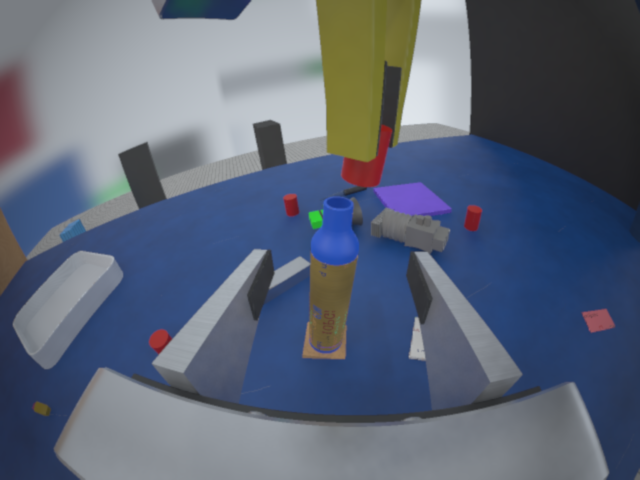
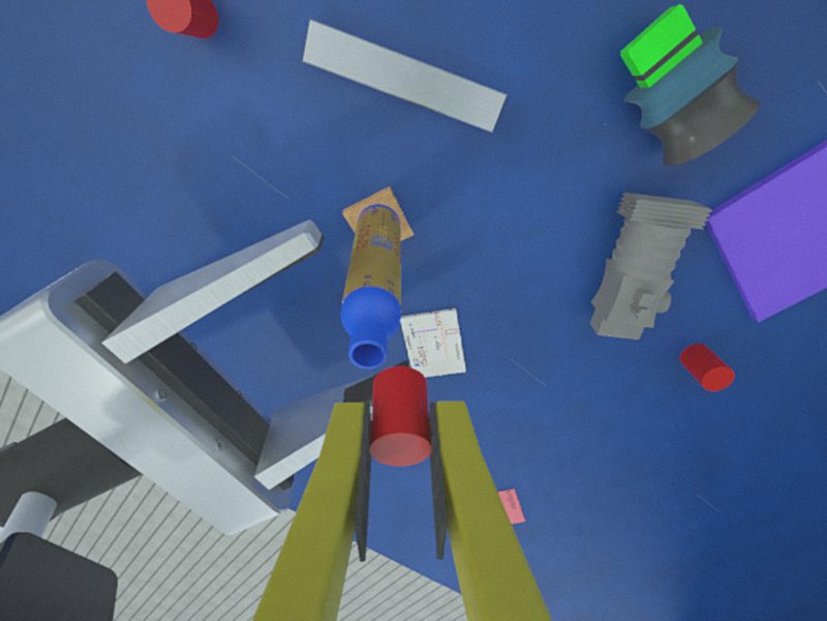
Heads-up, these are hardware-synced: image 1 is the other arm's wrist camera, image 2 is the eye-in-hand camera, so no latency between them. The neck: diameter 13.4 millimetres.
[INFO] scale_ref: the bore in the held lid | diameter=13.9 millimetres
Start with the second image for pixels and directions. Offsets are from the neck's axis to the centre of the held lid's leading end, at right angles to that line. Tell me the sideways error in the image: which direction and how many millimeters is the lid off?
Right, 12 mm
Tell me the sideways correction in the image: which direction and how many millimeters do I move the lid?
Left, 12 mm
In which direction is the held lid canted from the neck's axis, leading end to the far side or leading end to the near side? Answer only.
near side
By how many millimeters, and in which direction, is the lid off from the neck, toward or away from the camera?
4 mm away from the camera
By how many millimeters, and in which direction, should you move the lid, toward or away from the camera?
4 mm toward the camera
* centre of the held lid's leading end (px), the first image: (360, 178)
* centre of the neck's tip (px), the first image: (338, 202)
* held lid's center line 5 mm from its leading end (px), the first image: (362, 168)
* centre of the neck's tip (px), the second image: (367, 355)
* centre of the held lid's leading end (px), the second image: (400, 383)
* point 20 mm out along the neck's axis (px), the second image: (364, 398)
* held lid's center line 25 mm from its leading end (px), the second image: (400, 450)
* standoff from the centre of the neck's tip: 9 mm
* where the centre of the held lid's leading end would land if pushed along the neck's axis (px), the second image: (400, 364)
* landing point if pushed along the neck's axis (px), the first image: (358, 196)
